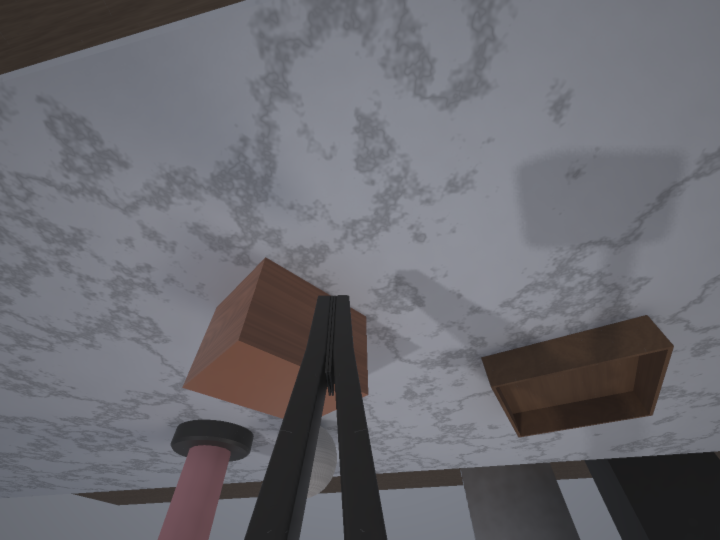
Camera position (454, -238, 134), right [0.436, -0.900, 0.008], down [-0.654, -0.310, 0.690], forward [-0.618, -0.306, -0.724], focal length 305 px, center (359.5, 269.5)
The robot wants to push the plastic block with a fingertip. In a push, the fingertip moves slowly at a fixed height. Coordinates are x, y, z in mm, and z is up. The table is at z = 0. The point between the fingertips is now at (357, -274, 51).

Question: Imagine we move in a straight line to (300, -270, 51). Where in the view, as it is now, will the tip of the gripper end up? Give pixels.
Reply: (288, 367)

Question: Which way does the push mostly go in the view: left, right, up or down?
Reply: down

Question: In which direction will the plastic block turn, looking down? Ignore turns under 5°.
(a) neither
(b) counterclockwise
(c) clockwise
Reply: a
